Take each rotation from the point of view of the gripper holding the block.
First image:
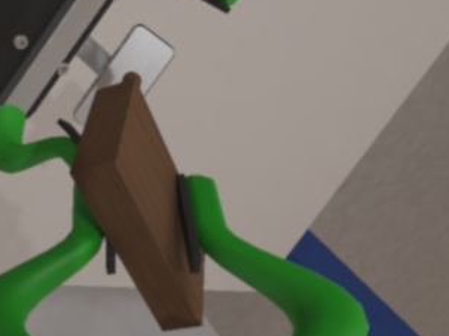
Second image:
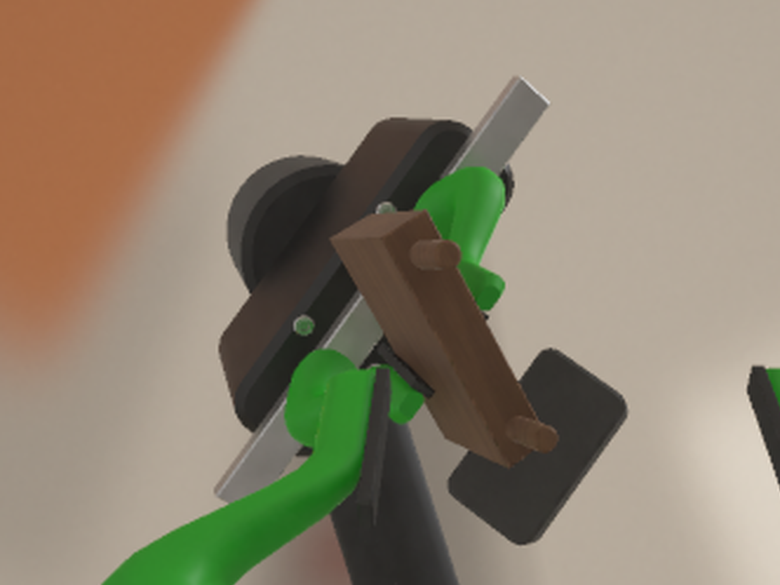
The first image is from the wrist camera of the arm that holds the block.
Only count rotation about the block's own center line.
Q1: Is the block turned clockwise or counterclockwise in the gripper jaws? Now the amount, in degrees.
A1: Counterclockwise, 25°
